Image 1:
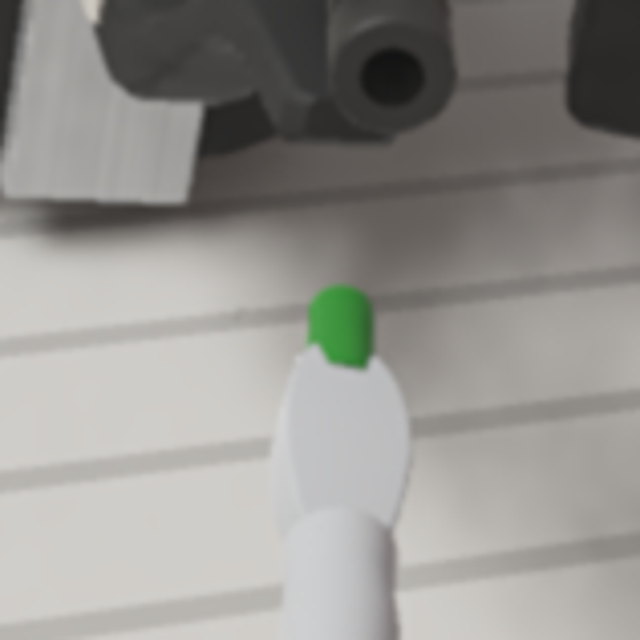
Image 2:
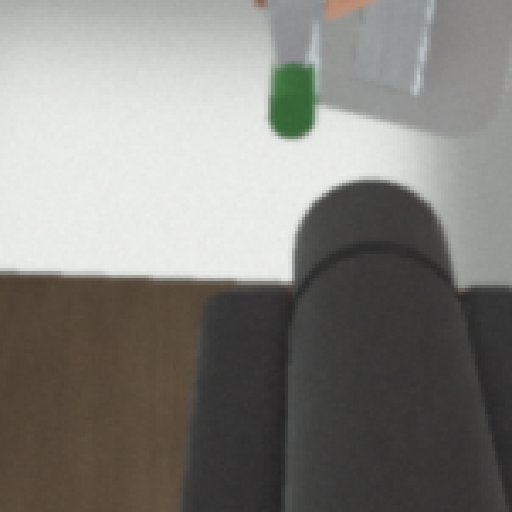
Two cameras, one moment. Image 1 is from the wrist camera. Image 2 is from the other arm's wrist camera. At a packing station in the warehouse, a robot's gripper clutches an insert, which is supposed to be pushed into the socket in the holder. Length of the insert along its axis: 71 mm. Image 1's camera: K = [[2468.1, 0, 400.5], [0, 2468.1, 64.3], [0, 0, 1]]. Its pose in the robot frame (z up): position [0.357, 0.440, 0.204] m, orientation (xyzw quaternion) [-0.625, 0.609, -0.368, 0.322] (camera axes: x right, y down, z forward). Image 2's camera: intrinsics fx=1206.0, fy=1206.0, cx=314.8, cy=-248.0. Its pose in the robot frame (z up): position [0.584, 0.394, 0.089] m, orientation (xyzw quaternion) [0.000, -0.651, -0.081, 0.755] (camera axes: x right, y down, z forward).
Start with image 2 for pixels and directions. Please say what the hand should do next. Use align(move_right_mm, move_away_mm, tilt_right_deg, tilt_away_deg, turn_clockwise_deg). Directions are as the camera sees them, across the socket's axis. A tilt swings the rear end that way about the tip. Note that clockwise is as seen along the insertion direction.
align(5.3, -2.8, 0, 0, 0)
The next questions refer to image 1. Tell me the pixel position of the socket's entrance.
[392, 77]
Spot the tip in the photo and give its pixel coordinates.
[340, 312]
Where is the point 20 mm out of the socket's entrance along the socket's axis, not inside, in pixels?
[397, 199]
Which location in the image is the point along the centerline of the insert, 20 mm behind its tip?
[340, 483]
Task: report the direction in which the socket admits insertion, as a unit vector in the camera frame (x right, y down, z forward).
[-0.02, -0.40, 0.91]
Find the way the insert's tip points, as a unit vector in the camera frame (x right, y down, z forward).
[-0.02, -0.40, 0.91]
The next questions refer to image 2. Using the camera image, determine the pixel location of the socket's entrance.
[369, 249]
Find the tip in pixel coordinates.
[292, 117]
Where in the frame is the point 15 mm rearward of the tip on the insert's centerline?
[294, 55]
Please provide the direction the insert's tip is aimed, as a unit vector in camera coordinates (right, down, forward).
[0.01, 0.11, -0.99]
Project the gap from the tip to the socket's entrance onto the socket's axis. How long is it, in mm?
27 mm
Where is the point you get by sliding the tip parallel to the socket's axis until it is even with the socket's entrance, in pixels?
[286, 293]
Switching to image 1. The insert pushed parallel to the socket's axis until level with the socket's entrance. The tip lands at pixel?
[341, 133]
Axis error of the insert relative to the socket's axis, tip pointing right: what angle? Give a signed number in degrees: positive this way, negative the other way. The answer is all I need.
0
